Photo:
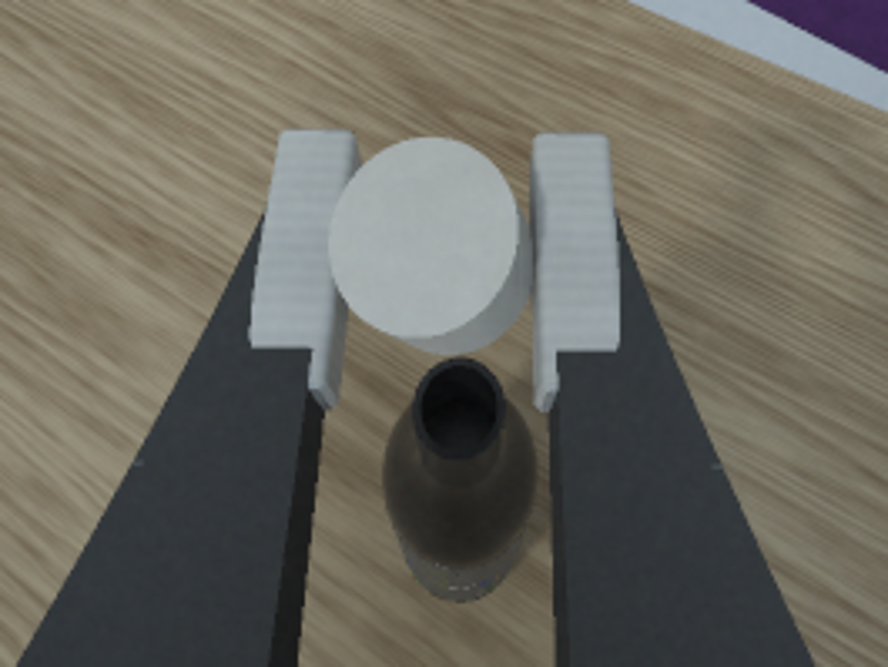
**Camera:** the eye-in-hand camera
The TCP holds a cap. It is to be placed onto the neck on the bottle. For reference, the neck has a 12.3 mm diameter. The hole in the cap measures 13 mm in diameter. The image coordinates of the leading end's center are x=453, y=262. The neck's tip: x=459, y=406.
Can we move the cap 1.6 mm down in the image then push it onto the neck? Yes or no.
No. Swing the cap's rear end 10° right and 11° up in the image, pivoting on its leading end. Then make that move, and guide it straight on.
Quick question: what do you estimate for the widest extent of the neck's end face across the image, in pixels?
104 px
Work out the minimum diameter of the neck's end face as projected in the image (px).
93 px
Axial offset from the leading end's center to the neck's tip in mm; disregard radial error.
Unclear when looking along the axis: roughly 36 to 49 mm. A look from the side would settle it.
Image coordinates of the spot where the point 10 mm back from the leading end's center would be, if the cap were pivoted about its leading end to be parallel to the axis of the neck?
x=451, y=215
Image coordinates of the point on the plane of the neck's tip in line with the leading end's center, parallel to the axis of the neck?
x=456, y=393
